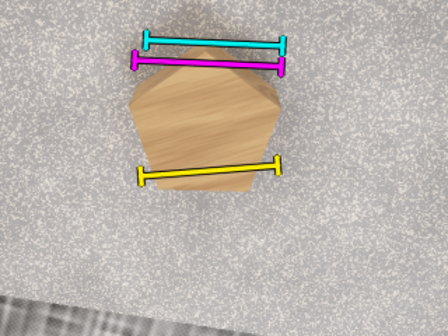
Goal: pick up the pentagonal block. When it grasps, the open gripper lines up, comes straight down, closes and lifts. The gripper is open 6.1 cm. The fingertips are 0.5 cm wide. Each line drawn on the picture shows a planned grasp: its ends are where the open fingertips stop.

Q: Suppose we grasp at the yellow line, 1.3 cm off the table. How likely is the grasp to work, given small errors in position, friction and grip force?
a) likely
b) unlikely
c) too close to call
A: a
